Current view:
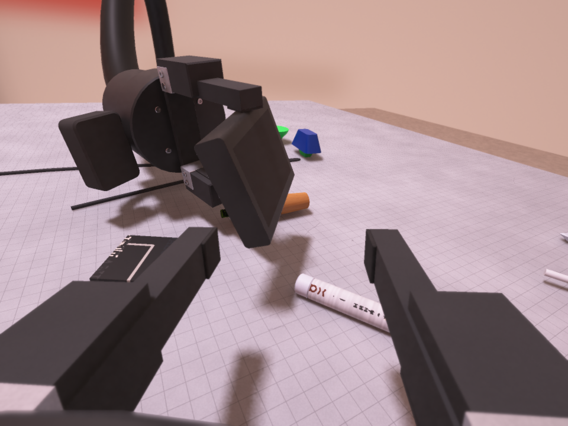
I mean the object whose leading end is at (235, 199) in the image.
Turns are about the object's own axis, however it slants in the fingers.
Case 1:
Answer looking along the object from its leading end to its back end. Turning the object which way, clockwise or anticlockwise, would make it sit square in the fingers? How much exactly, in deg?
clockwise, 18°
